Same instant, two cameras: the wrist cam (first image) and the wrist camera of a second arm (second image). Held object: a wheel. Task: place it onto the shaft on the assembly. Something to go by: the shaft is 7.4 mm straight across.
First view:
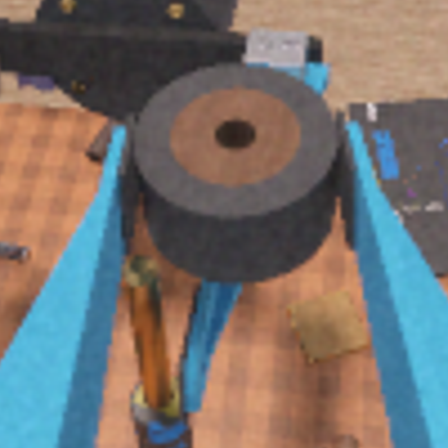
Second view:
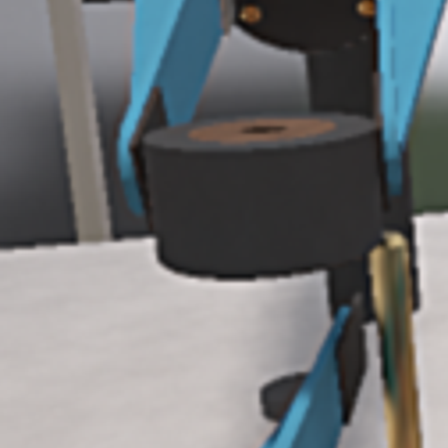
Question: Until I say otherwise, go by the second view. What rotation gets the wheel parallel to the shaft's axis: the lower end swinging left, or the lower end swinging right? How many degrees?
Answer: Right, 1°

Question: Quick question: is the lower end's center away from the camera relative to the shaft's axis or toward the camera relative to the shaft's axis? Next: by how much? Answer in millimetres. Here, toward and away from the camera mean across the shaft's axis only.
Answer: Toward, 11.0 mm

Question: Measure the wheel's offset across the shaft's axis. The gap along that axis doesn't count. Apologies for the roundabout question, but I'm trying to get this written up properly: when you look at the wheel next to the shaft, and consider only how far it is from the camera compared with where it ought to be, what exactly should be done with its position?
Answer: Move it farther from the camera

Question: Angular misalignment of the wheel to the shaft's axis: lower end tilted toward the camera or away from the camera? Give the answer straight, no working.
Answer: Away
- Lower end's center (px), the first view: (239, 205)
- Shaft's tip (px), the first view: (139, 265)
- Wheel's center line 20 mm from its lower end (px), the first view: (235, 140)
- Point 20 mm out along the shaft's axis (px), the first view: (130, 208)
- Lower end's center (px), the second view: (273, 248)
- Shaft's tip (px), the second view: (387, 235)
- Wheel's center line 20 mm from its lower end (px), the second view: (264, 139)
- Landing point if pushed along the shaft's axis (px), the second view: (274, 258)
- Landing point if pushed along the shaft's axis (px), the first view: (239, 210)
